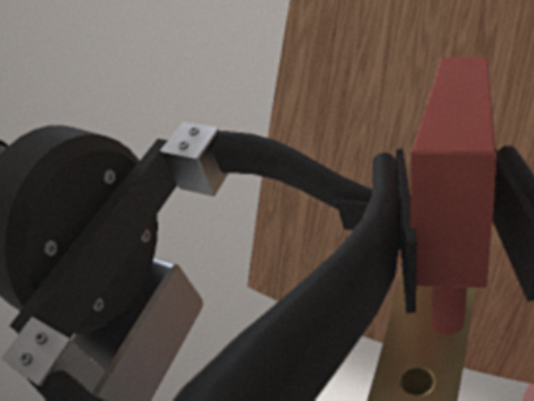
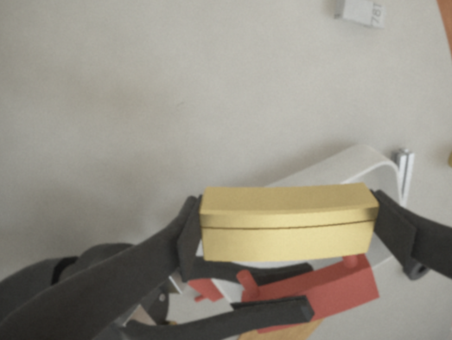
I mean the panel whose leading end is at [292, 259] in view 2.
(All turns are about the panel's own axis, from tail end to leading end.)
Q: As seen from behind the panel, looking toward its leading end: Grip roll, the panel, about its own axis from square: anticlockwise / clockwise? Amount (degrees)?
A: clockwise, 11°
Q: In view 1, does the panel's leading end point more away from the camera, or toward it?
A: away
